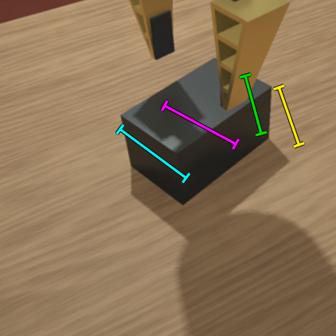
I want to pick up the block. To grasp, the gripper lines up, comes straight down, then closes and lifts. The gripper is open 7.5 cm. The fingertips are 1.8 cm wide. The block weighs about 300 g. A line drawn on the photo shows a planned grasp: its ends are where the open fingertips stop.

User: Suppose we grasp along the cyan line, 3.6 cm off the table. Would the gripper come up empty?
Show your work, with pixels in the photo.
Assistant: Open fingertips: (120, 129) and (186, 177)
Way in: clear.
The fingers overlap it by 1.8 cm from their tips.
Width at the pads: 6.1 cm
Once gripped, the pads press on it head-on.
Weight: about 300 g
Center of mass: (199, 127), 4.8 cm horizontally from the middle of where it's gripped
The pads can hold that.
Answer: No.
